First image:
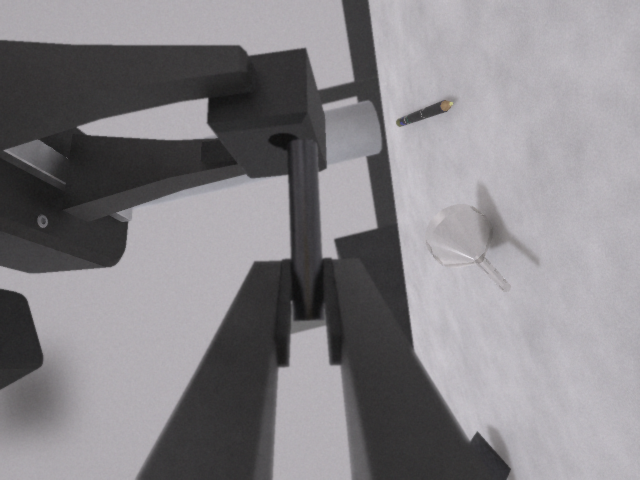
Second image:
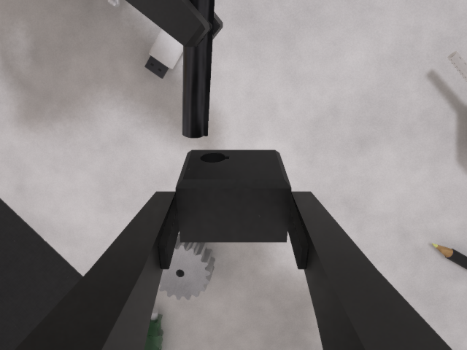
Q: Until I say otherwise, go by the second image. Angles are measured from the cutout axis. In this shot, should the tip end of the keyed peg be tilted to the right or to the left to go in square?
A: It should be tilted to the right.

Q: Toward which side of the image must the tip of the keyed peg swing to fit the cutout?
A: Right

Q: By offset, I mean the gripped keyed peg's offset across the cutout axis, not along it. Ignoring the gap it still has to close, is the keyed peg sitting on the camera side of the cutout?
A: No

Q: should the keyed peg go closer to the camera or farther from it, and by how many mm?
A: closer to the camera, 7.6 mm

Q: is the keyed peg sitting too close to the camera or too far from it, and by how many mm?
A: too far from the camera, 7.6 mm

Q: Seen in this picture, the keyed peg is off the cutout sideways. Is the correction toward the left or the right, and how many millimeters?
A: Toward the right, 6.7 mm

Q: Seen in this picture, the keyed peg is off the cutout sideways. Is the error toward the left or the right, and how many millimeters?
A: Toward the left, 6.7 mm

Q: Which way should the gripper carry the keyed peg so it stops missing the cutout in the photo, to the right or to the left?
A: It should carry it to the right.
